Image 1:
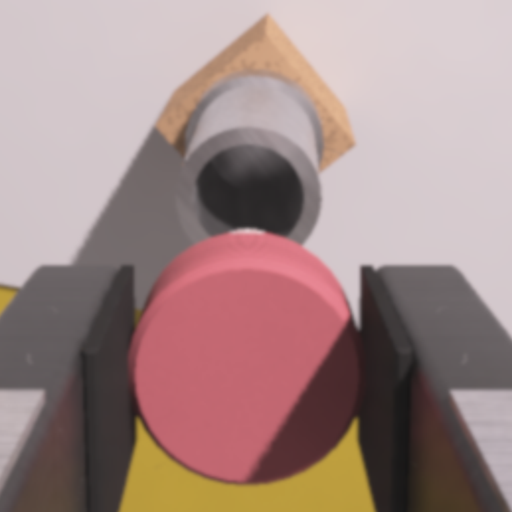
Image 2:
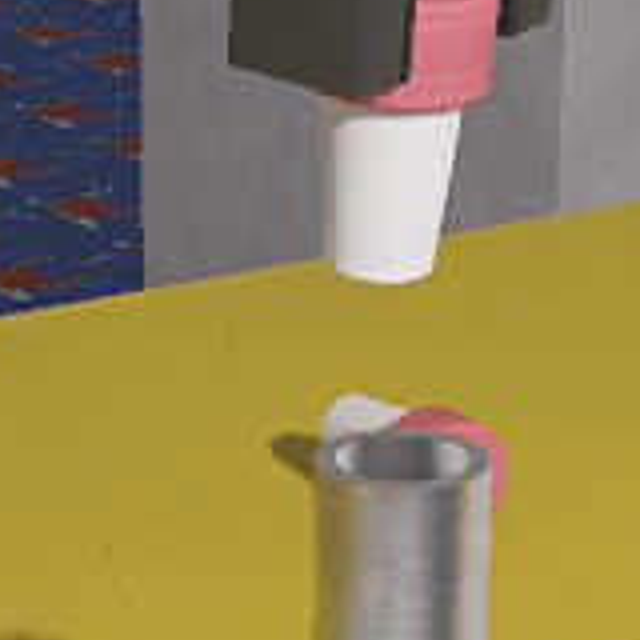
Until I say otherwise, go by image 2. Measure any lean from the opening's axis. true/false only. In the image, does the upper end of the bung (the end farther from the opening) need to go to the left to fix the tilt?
true

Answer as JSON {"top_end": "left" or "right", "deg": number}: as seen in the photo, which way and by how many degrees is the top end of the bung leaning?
{"top_end": "right", "deg": 3}

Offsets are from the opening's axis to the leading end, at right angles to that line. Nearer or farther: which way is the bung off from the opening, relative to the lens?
Farther

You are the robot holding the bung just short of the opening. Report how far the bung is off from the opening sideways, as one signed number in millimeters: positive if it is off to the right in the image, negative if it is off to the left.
-4 mm

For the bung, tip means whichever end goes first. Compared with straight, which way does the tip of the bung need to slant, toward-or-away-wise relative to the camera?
Toward the camera

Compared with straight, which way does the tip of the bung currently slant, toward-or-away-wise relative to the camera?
Away from the camera

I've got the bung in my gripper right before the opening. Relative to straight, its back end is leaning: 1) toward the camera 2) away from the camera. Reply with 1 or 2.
1
